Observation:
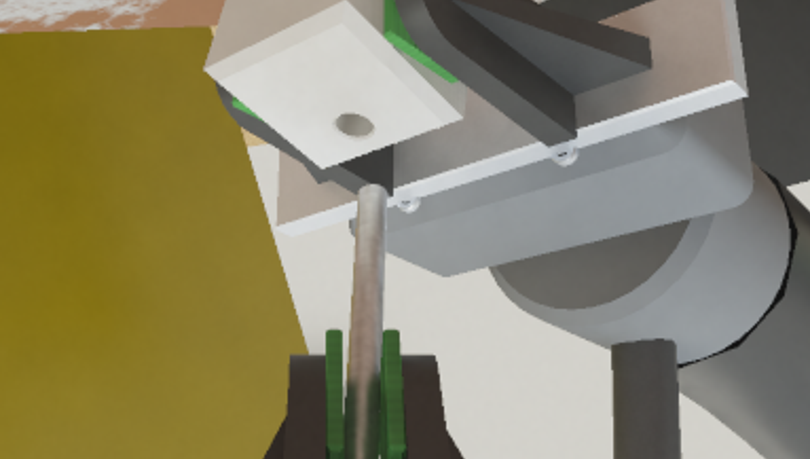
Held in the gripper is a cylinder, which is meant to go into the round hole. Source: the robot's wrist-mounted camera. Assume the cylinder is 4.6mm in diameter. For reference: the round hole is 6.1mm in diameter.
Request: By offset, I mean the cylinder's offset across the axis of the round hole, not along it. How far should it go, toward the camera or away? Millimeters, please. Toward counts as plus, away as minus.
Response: +2 mm

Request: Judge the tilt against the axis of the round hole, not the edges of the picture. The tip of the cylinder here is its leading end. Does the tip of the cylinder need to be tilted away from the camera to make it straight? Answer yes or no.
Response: no

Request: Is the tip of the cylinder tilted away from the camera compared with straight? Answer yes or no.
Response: yes

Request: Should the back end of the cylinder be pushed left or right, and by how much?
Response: Left, 5°

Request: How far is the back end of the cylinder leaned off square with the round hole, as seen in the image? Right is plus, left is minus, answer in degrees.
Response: 5°

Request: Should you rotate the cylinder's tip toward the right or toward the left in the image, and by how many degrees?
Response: Toward the right, 5°

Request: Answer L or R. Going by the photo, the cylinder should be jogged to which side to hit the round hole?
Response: L
